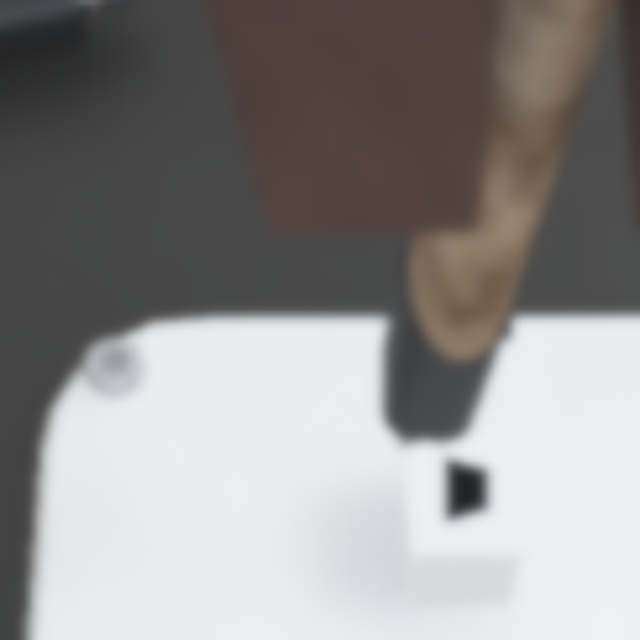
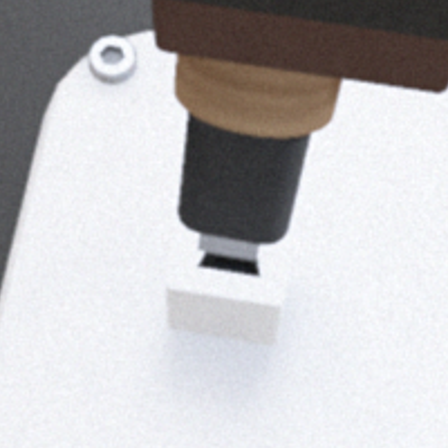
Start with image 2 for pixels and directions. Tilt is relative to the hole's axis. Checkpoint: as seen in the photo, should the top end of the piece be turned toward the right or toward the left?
left
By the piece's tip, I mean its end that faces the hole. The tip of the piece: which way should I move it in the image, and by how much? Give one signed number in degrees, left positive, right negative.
-3°
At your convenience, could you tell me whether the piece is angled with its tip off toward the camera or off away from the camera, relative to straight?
Toward
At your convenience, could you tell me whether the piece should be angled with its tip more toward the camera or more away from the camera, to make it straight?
Away
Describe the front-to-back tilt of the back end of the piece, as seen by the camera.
Leaning away from the camera
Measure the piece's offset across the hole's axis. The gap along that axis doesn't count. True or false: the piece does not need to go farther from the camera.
False
